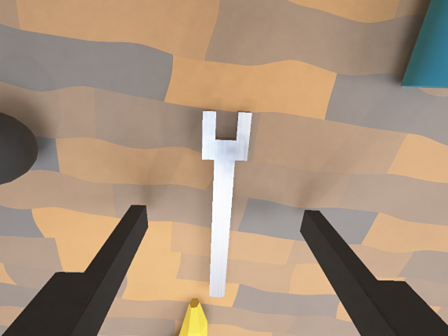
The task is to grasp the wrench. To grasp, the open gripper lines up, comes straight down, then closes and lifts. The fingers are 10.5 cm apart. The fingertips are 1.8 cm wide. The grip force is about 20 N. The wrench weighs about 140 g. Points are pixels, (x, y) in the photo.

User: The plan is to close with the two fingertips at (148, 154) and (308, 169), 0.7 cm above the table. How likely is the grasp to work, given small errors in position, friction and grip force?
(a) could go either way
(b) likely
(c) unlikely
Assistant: a
